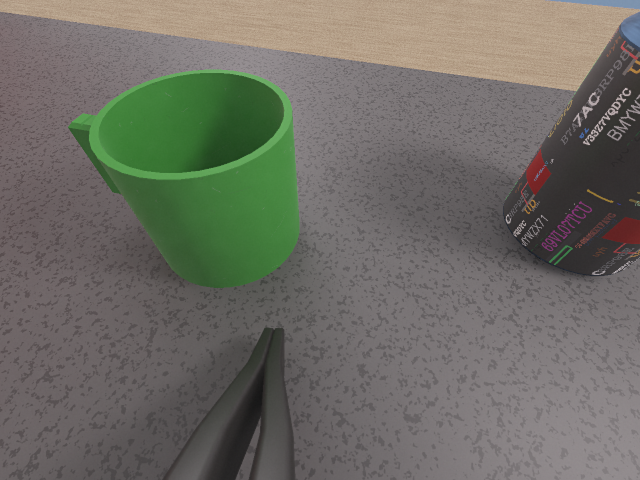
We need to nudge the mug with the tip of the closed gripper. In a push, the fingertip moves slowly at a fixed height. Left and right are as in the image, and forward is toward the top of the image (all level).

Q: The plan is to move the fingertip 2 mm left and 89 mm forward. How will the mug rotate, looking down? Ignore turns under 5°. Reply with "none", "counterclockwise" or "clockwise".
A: counterclockwise

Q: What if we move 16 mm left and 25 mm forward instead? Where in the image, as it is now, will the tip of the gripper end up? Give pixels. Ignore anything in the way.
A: [247, 299]
